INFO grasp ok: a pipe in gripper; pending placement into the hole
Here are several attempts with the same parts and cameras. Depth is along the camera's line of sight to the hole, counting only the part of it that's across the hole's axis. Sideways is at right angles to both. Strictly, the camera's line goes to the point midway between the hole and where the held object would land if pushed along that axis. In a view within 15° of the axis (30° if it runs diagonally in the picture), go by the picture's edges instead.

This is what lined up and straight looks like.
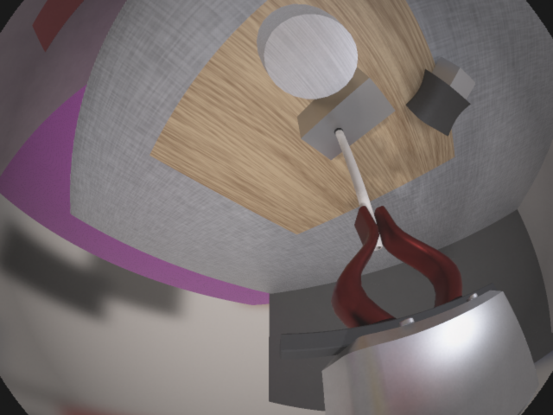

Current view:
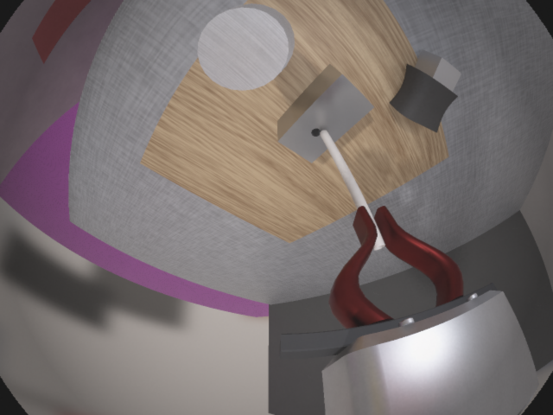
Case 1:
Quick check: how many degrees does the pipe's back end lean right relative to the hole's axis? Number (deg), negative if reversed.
7
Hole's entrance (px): x=316, y=132
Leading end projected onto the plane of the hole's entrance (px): x=323, y=132
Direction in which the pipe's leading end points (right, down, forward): [-0.15, -0.80, 0.59]

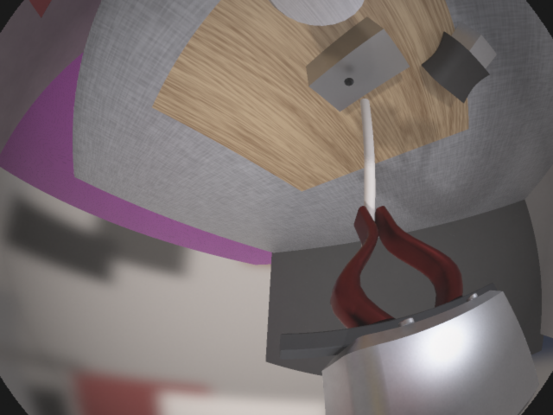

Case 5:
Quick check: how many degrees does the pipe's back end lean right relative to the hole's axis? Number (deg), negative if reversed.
-12
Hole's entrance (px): x=348, y=81
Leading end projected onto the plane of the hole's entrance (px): x=356, y=83
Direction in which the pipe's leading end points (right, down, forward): [0.12, -0.98, 0.16]

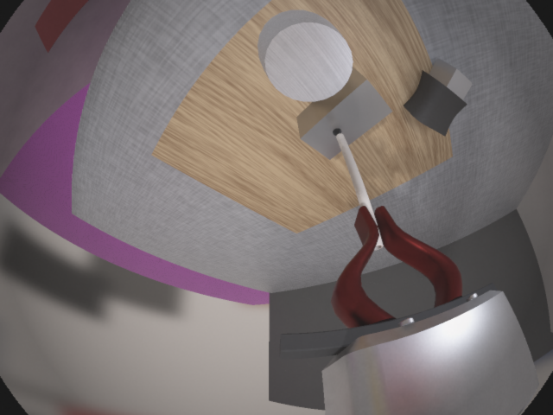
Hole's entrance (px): x=337, y=132
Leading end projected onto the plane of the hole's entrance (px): x=338, y=132
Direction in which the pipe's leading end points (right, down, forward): [0.02, -0.78, 0.62]

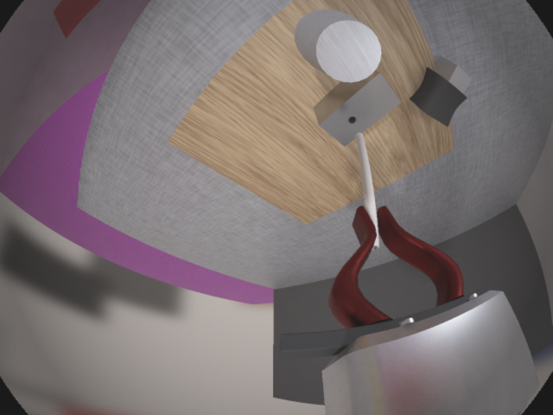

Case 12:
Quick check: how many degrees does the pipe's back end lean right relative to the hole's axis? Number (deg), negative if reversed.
-9
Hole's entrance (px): x=352, y=120
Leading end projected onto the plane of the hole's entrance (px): x=350, y=119
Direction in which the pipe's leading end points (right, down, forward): [0.20, -0.79, 0.57]

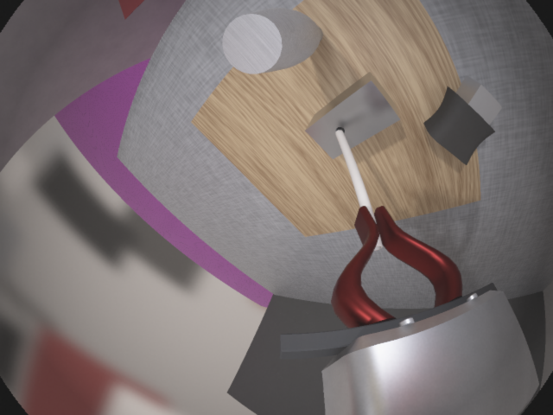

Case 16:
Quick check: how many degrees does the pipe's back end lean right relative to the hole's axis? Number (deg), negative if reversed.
22
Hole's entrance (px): x=340, y=130
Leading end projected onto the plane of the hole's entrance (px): x=340, y=128
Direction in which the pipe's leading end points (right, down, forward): [0.00, -0.81, 0.59]
